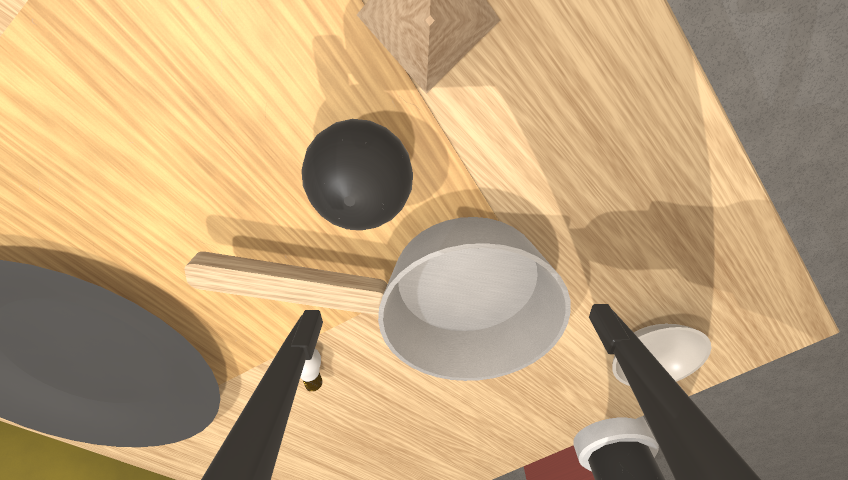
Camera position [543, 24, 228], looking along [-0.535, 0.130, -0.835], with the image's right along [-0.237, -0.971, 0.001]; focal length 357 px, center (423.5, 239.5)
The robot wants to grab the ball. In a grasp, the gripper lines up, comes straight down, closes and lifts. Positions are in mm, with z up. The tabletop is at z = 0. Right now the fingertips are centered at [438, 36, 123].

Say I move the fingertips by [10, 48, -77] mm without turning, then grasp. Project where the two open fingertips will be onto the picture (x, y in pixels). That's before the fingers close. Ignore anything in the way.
[269, 223] and [454, 219]

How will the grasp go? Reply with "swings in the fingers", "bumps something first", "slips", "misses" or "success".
slips
